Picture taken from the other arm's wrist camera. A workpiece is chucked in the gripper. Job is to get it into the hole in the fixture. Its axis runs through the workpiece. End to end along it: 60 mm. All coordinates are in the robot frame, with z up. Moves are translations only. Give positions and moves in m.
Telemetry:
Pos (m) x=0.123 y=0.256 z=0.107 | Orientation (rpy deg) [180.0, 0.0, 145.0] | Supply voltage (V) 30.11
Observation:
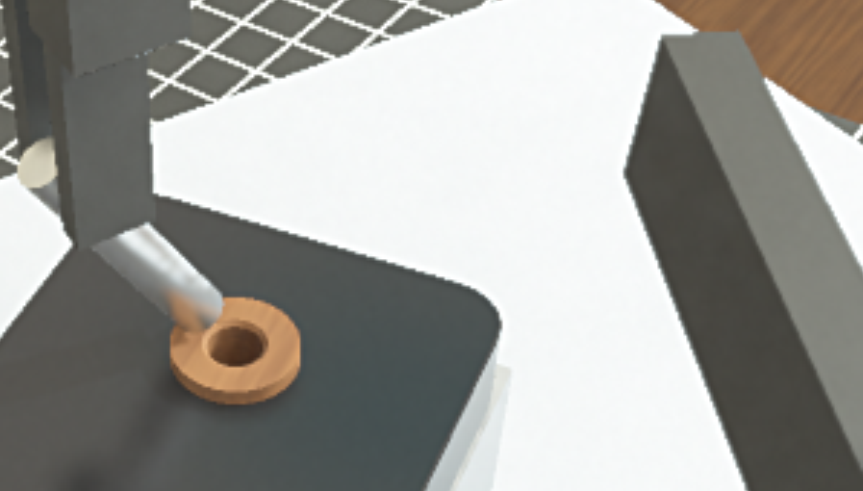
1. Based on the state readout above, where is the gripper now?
x=0.123 y=0.256 z=0.107
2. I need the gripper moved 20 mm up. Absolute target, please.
x=0.123 y=0.256 z=0.127
